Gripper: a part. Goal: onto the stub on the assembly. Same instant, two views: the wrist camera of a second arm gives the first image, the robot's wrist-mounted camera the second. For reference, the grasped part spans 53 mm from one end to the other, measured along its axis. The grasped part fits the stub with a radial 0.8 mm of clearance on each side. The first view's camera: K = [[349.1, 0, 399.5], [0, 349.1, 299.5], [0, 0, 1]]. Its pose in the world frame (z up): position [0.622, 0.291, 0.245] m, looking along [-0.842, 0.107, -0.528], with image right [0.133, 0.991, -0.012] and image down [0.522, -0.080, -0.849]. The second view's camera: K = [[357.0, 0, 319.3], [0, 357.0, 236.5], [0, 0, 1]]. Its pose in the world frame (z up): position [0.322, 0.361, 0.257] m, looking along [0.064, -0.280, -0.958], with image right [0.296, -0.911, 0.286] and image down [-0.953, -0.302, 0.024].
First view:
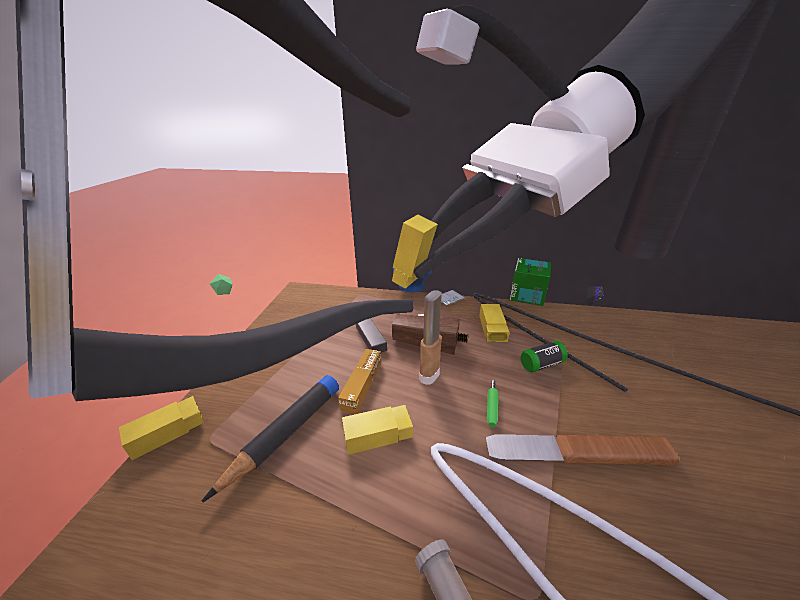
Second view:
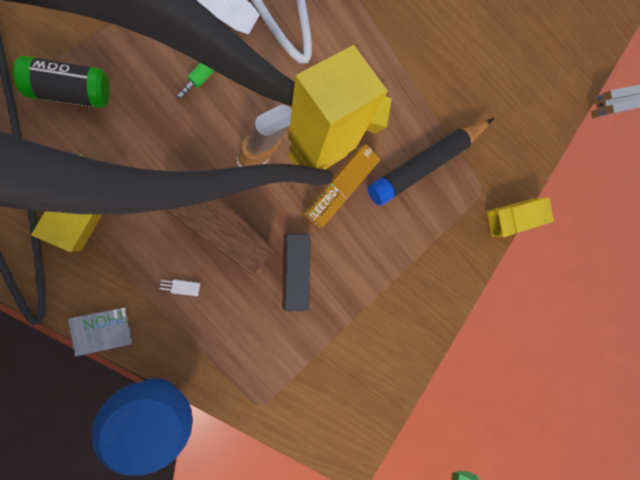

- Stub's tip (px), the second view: (274, 120)

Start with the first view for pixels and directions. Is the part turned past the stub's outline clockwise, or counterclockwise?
counterclockwise

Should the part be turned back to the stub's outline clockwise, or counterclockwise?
clockwise
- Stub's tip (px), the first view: (433, 295)

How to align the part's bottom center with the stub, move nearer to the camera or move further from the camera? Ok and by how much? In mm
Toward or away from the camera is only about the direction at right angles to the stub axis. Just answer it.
Nearer, 6.9 mm

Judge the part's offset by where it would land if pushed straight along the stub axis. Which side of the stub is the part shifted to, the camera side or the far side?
The far side, 6.9 mm.

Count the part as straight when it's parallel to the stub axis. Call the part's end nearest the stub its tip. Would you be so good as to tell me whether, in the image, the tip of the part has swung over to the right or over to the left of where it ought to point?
It has swung 13° over to the left.

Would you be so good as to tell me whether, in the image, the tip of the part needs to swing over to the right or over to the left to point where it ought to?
It needs to swing 13° over to the right.
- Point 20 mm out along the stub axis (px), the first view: (434, 274)
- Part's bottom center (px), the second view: (318, 155)
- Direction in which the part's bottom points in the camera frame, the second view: [-0.14, 0.19, 0.97]

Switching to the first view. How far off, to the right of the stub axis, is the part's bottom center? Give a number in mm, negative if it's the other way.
-23.5

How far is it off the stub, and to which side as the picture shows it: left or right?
23.5 mm to the left
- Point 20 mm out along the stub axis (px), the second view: (283, 106)
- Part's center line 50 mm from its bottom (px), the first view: (419, 226)

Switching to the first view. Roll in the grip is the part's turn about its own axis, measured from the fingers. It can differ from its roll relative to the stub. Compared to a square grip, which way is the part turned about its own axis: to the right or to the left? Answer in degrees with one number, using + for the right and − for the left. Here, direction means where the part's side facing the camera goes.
32

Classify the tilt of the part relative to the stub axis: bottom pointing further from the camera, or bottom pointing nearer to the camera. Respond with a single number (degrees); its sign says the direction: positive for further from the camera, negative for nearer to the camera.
7
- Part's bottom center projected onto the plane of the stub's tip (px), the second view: (311, 160)
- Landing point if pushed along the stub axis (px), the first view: (405, 290)
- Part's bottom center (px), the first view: (405, 279)

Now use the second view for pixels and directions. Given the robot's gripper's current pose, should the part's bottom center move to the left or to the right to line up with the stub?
Left

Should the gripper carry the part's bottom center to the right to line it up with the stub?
No

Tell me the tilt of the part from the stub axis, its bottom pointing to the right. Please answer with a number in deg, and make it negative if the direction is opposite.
8

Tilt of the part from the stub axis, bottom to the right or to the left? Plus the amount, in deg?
Right, 8 degrees
